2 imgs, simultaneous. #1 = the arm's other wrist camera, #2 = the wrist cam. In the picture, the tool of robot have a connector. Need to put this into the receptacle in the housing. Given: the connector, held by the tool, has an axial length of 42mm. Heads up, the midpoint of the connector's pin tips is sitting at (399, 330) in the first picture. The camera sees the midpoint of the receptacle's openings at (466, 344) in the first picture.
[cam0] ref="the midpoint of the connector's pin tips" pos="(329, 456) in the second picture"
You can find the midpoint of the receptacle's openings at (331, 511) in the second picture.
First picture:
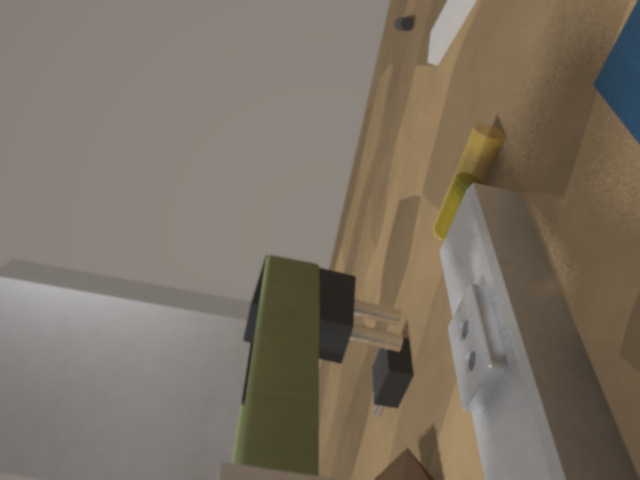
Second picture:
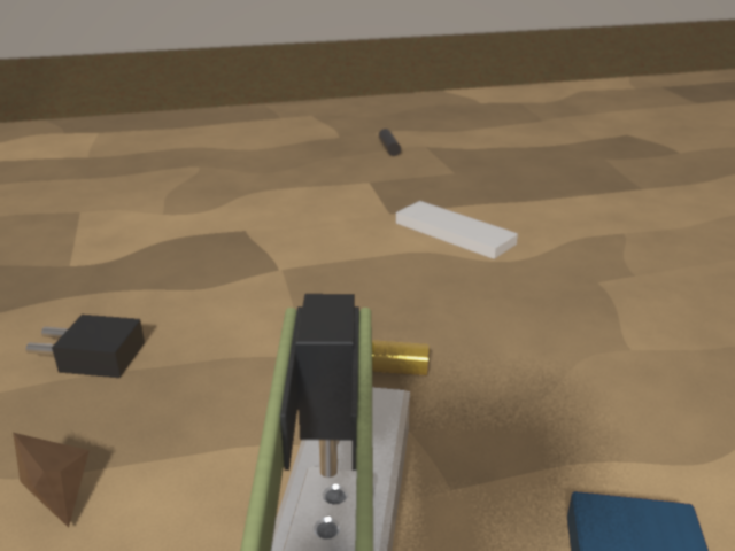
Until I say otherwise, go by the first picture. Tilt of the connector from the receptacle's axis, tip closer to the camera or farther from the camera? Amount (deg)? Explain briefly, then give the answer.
If it were straight, the connector would be seen about 75° from end-on
It's seen about 78° from end-on
Its rear end leans 78 - 75 = 3° farther from the camera, so its tip points closer to the camera
Answer: 3° closer

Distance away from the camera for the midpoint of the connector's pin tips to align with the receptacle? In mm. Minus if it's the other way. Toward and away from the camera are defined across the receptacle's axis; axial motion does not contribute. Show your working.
The first picture: tip at (399, 330), receptacle at (466, 344)
The second picture: tip at (329, 456), receptacle at (331, 511)
Let g be the gap along the axis, d the offset away from the first picture's camera, and s the offset downward in the first picture
s ≈ -0.6 mm
In the first picture it looks 18.8 mm out along the axis: 0.93 g + 0.36 d = 18.8
In the second picture it looks 0.2 mm across the axis (right is positive): -0.53 d - 0.85 s = 0.2
Solving: g = 20.0 mm, d = 0.6 mm
Answer: -0.6

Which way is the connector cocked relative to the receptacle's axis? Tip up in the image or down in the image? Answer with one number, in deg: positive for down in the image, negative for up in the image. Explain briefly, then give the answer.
Tip at (399, 330)
30 mm back along its center line: (297, 305)
If it were straight, that would be at (296, 311)
The difference has a component of 5.7 px up in the image
At about 3.58 px/mm, that's 5.7 / 3.58 = 1.6 mm
Its rear end leans asin(1.6 / 30) = 3° that way, so its tip points down in the image
Answer: 3

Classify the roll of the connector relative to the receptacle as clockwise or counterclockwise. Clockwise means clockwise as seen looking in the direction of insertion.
counterclockwise

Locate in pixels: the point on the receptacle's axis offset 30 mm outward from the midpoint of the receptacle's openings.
(365, 326)

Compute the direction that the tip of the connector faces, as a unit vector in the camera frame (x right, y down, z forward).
[0.97, 0.23, 0.04]

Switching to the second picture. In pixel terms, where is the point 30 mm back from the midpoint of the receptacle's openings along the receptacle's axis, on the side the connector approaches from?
(328, 429)

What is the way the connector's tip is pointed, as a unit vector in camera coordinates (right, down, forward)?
[-0.01, 0.91, 0.42]

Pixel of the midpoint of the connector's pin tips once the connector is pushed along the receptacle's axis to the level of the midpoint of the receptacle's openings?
(331, 508)

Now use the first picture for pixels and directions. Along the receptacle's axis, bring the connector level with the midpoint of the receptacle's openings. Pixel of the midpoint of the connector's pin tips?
(466, 342)

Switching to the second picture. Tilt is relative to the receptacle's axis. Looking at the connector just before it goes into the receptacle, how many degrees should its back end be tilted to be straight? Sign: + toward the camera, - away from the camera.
+5°

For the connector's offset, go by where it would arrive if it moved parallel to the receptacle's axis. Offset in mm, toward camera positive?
-0.8 mm

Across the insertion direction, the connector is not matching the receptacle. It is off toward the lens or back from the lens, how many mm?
Back from the lens, 0.8 mm.
